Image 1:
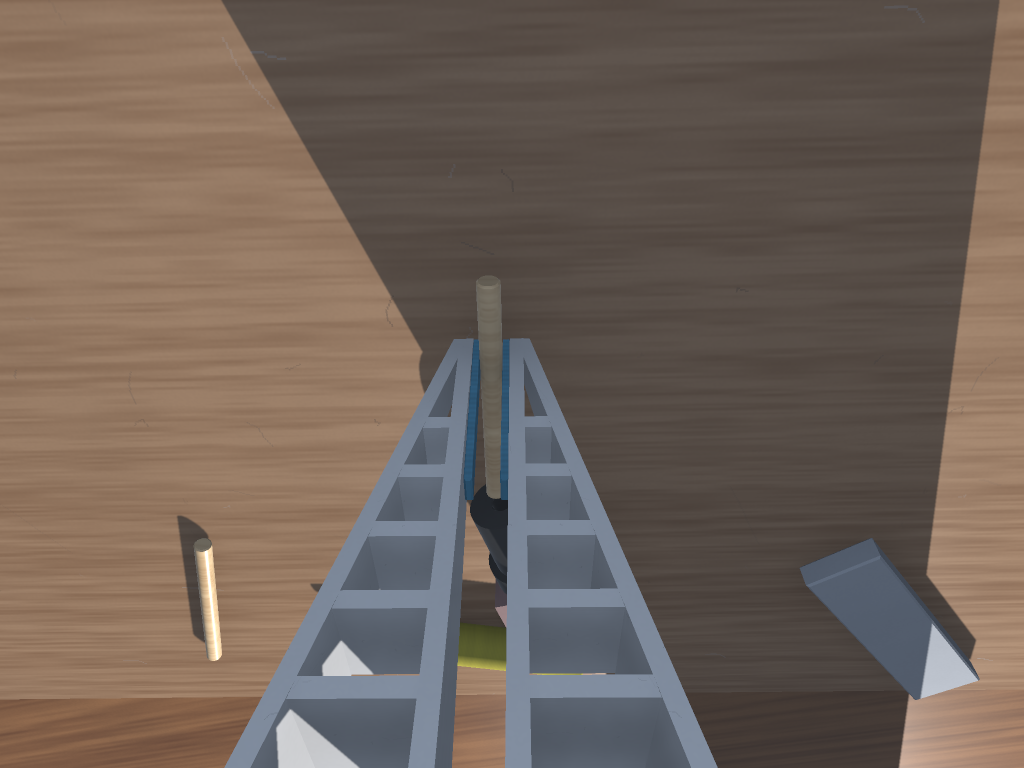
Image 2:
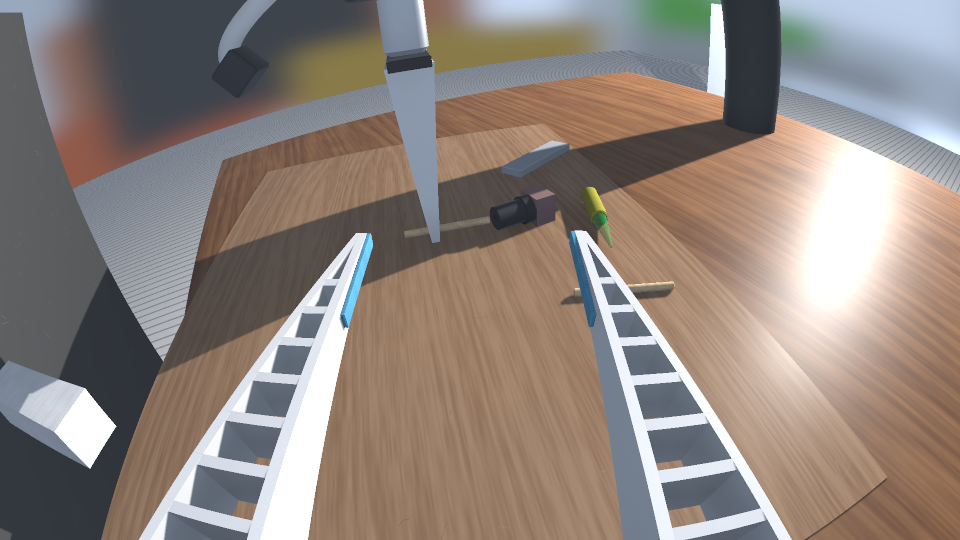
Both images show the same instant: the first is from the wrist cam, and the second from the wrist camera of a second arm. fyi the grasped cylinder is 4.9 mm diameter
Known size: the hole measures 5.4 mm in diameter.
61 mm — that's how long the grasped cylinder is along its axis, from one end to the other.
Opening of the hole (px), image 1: [501, 501]
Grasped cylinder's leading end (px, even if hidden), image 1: [496, 492]
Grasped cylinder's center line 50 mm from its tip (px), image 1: [489, 327]
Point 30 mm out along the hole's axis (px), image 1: [462, 418]
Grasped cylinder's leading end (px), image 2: [489, 219]
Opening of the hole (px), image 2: [495, 218]
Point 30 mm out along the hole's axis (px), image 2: [457, 231]
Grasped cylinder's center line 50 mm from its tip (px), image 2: [420, 231]
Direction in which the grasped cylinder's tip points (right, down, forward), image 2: [0.98, -0.18, 0.11]
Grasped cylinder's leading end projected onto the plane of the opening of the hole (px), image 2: [495, 217]
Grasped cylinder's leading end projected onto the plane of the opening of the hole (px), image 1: [501, 503]

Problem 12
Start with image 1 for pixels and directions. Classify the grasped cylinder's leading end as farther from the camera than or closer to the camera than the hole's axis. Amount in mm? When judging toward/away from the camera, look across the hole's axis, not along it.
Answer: Closer, 1 mm

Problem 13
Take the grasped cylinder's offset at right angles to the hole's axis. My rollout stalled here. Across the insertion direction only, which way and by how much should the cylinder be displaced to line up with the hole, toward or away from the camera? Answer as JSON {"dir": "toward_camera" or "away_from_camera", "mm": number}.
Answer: {"dir": "away_from_camera", "mm": 1}

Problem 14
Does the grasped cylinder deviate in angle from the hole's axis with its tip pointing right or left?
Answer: Left

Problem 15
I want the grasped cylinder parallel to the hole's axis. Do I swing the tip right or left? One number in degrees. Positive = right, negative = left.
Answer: +16
